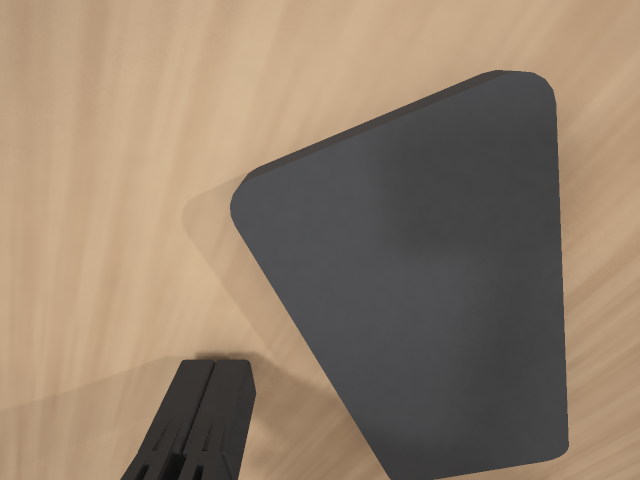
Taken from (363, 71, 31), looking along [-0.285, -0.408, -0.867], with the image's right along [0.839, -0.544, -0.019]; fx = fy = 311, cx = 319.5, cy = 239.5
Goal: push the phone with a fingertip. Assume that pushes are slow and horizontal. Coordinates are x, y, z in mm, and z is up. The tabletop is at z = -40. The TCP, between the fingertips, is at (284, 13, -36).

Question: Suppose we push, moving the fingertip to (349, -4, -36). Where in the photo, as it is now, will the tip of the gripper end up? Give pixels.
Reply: (423, 335)

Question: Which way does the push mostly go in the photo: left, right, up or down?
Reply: right

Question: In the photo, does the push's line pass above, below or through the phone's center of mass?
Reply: Above it

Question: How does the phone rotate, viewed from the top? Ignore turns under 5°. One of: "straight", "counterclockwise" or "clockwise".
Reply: clockwise
